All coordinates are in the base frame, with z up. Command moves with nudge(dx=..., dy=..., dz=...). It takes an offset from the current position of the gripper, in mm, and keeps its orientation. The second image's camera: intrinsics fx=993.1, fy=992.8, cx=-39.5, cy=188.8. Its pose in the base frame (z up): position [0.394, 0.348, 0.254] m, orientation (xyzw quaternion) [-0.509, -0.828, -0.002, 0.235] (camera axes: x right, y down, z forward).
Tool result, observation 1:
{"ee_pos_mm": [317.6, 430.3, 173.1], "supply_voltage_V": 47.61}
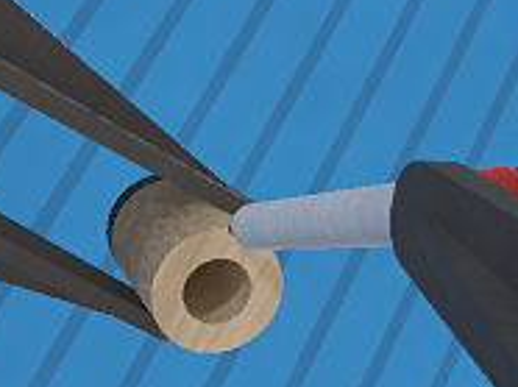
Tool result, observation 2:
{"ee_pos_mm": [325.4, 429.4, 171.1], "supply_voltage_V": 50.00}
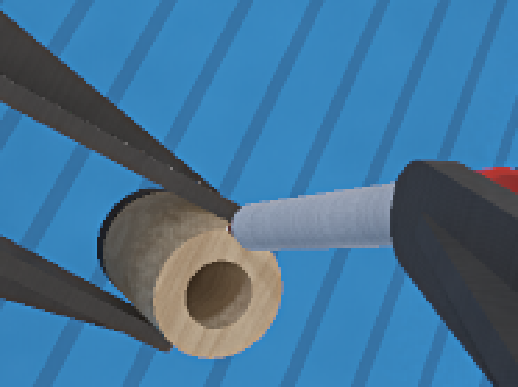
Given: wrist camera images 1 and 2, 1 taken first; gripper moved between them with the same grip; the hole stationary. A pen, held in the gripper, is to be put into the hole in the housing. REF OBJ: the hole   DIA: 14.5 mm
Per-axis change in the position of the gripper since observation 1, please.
[7.8, -0.9, -2.0]
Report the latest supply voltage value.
50.00 V
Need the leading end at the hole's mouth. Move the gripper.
nudge(dx=9.6, dy=7.3, dz=-8.2)
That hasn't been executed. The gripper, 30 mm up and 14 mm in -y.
nudge(dx=0.0, dy=-14.0, dz=30.0)
